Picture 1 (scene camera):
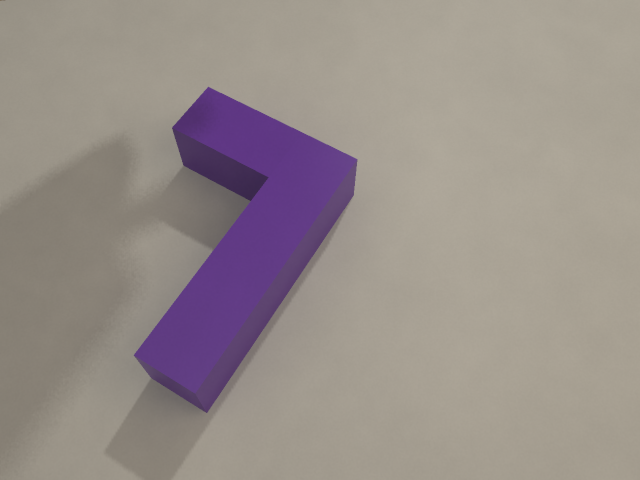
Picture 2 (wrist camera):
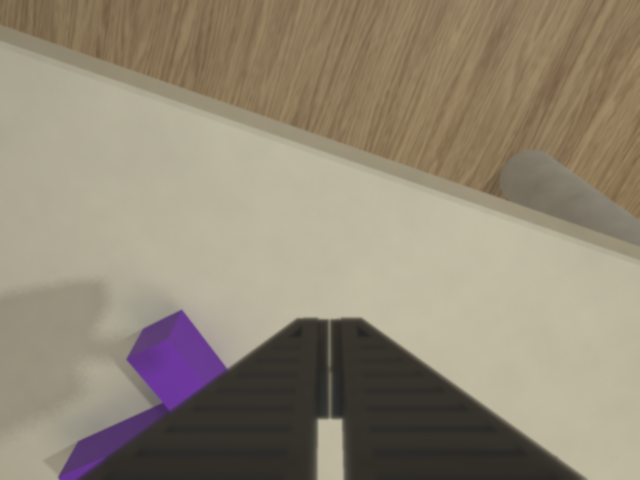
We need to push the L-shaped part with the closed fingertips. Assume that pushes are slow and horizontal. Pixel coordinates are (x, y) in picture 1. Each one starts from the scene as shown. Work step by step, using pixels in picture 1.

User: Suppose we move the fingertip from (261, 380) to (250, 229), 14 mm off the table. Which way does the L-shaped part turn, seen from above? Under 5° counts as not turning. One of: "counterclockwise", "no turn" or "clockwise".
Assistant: Center of mass: (252, 228)
The line of the push goes through the center of mass.
The fingertip meets that side 53° from head-on, so it slides along it, and the force ends up left of the center of mass.
That turns it clockwise.
Answer: clockwise

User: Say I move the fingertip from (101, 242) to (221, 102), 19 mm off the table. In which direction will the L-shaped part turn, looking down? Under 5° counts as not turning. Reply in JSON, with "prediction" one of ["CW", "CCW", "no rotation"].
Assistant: Center of mass: (252, 228)
Looking along the push, its line passes 39 mm left of the center of mass.
Pushing on the left turns it clockwise.
Answer: {"prediction": "CW"}

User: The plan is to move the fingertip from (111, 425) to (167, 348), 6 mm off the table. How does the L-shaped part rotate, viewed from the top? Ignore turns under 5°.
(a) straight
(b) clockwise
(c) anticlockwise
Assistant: Center of mass: (252, 228)
Looking along the push, its line passes 1 mm left of the center of mass.
That leaves almost no lever to turn it.
Answer: a

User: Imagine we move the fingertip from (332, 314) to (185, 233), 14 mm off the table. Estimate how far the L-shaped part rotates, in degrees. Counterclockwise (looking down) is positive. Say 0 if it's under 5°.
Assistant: Center of mass: (252, 228)
Looking along the push, its line passes 15 mm left of the center of mass.
Pushing on the left turns it clockwise.
Answer: -42

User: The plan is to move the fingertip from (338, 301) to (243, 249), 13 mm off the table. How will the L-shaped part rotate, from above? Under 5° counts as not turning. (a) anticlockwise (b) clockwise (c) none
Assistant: Center of mass: (252, 228)
Looking along the push, its line passes 9 mm left of the center of mass.
Pushing on the left turns it clockwise.
Answer: b

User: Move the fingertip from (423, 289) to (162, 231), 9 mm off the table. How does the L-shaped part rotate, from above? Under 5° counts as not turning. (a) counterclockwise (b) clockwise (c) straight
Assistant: Center of mass: (252, 228)
Looking along the push, its line passes 8 mm left of the center of mass.
Pushing on the left turns it clockwise.
Answer: b

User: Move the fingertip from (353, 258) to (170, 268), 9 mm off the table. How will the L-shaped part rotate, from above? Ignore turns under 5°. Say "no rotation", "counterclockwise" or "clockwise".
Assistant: Center of mass: (252, 228)
Looking along the push, its line passes 13 mm left of the center of mass.
Pushing on the left turns it clockwise.
Answer: clockwise
